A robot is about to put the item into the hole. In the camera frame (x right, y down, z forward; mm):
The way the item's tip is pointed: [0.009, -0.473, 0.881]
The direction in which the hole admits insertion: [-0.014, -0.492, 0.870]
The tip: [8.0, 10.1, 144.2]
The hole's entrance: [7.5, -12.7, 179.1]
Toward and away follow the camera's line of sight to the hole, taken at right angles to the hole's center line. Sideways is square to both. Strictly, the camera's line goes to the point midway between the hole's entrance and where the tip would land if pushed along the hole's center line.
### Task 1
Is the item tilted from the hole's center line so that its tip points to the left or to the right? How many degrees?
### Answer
right, 1°

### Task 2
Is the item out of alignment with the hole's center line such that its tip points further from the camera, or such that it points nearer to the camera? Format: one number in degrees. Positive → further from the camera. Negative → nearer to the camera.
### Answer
1

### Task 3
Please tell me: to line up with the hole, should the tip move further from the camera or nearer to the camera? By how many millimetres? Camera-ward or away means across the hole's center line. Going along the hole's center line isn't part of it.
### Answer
nearer, 2.6 mm
